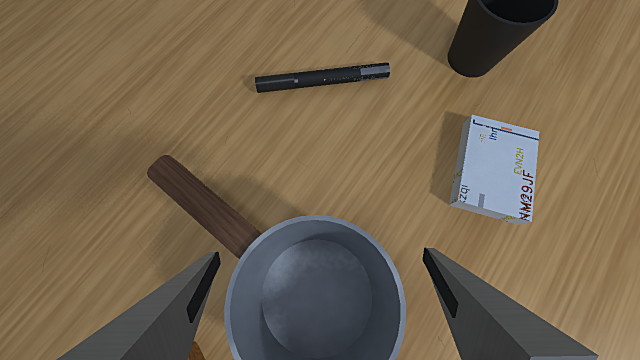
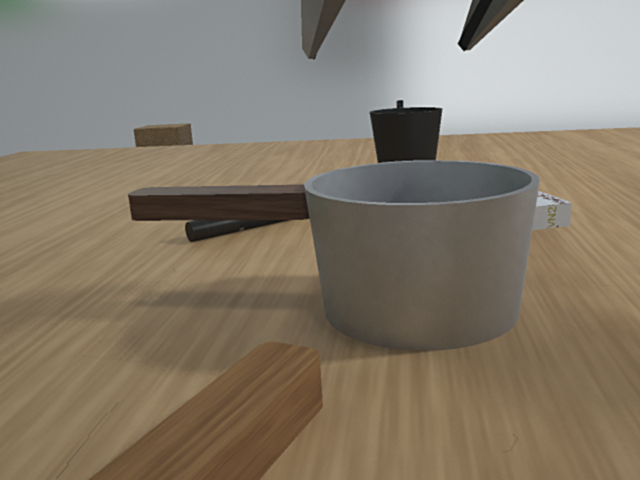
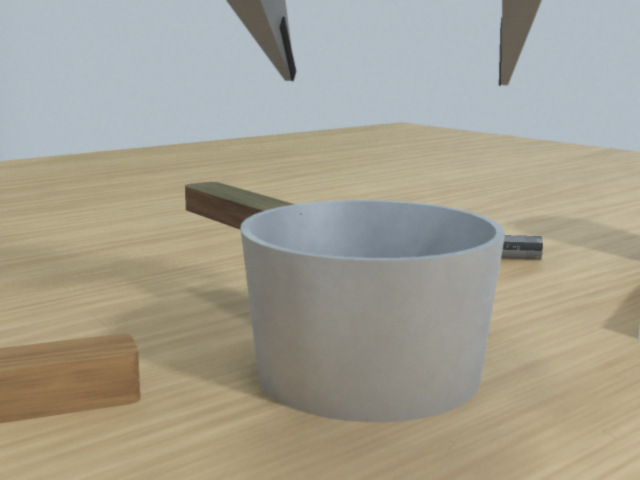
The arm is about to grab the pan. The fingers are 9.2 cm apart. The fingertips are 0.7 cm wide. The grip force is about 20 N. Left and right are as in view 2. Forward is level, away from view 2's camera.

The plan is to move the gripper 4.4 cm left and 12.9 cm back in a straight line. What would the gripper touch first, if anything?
Nothing
